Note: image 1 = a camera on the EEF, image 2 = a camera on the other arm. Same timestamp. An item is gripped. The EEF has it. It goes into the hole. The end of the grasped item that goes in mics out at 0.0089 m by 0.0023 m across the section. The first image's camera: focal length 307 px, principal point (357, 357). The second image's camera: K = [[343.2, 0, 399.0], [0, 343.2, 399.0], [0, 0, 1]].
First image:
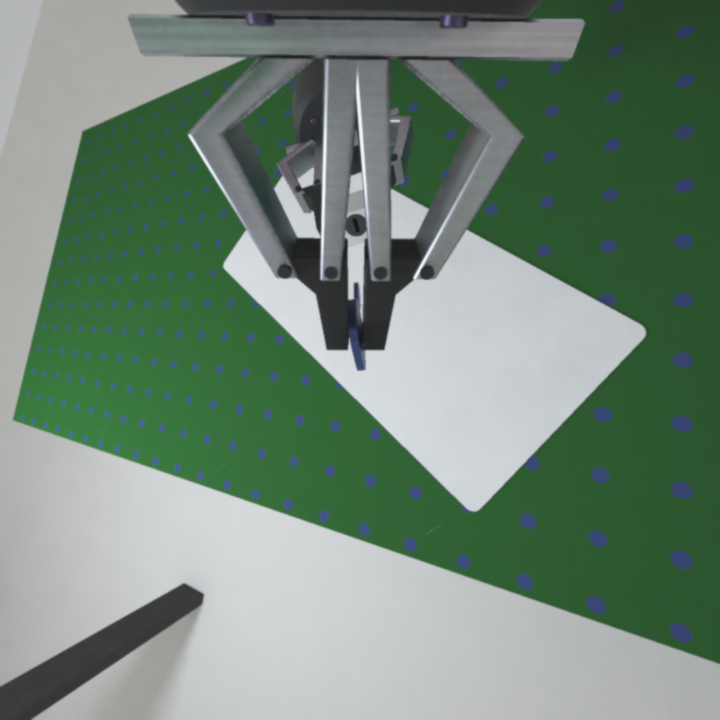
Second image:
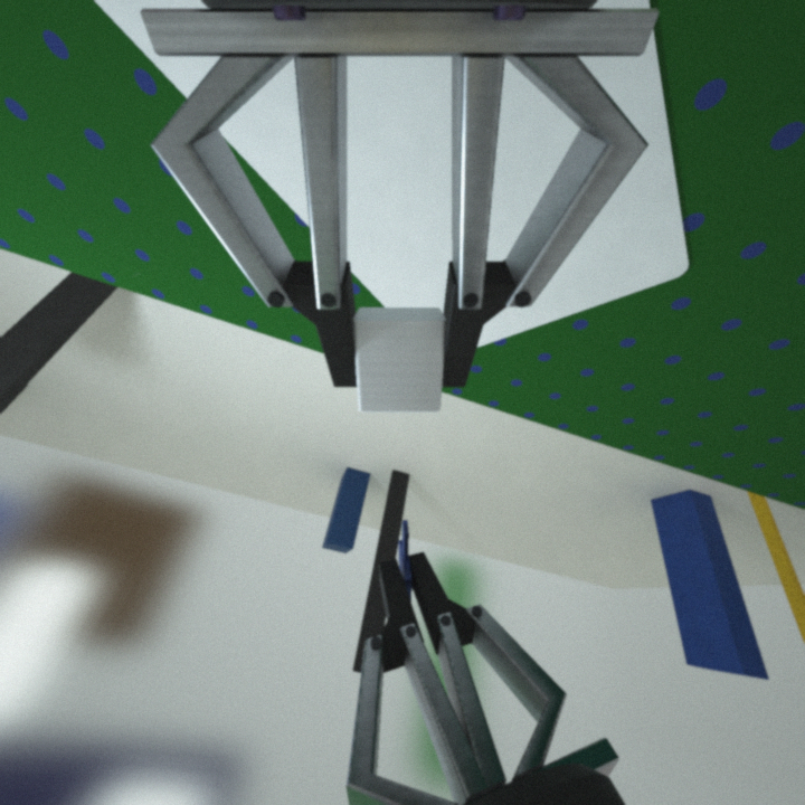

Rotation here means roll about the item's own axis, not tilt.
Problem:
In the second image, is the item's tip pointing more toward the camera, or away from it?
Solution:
Toward

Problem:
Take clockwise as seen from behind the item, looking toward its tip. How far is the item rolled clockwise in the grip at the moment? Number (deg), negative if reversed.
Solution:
-9.6

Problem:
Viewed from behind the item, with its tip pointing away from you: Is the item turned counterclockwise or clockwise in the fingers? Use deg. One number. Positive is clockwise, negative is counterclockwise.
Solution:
-9.6

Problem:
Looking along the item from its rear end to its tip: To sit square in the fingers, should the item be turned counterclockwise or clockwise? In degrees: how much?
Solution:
Clockwise, 9.6 deg
